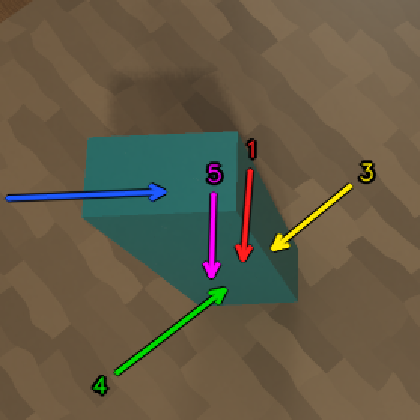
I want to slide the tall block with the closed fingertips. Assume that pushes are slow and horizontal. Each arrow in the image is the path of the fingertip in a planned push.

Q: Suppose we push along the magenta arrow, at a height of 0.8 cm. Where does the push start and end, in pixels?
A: From [213, 194] to [211, 276]

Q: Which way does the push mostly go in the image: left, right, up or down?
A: down

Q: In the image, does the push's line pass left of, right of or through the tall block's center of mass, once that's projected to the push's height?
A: Left of it

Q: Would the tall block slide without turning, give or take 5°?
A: No
